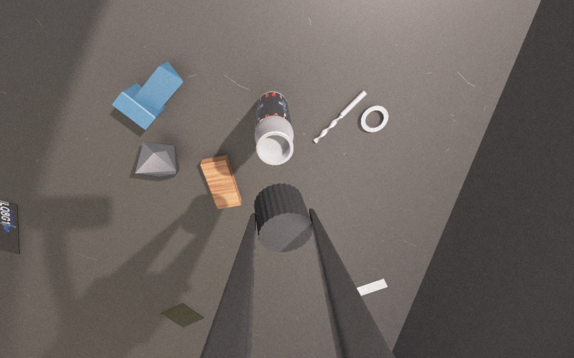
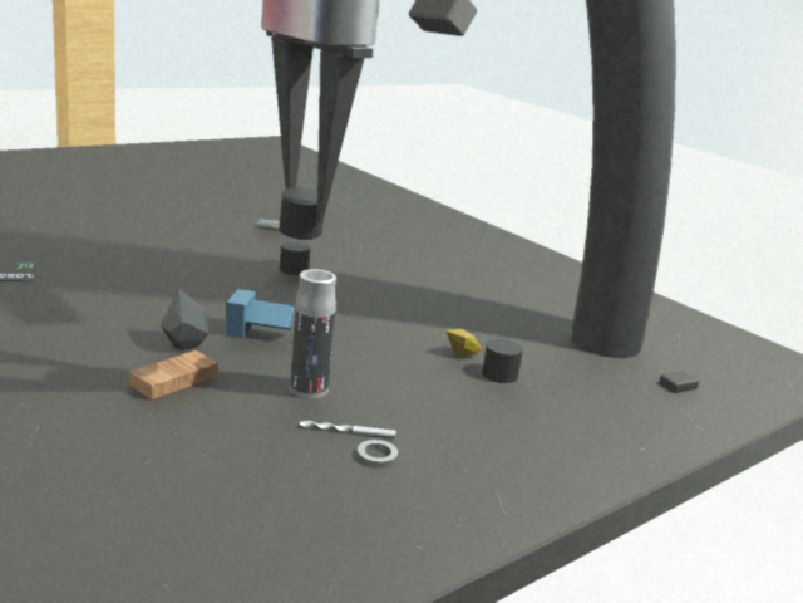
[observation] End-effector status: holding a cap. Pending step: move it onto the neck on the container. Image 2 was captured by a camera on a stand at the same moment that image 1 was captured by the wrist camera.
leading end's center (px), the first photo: (278, 203)
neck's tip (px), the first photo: (275, 149)
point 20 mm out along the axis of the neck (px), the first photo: (275, 163)
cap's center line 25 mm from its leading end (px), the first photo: (285, 232)
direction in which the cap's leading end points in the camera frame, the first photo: [-0.18, -0.58, 0.79]
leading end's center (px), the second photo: (300, 230)
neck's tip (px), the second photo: (318, 275)
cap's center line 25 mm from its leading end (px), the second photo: (304, 197)
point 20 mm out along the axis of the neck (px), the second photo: (320, 249)
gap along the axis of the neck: 36.6 mm
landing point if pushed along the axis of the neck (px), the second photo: (297, 279)
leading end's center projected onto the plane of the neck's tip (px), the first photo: (276, 172)

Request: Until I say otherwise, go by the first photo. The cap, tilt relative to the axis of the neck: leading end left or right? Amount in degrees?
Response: left, 6.9°

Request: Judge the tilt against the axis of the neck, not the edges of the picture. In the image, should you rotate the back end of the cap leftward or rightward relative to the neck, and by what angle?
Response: Leftward, 6.9°

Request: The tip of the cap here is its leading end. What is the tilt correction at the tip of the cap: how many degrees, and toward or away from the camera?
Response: 3.0° away from the camera

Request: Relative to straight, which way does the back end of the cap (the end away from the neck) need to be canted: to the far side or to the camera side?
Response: Camera side

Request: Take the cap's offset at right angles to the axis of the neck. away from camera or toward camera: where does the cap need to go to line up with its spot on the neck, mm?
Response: toward camera, 18.7 mm

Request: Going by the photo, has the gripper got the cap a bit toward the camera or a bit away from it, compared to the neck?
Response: A bit away from the camera, 18.7 mm.
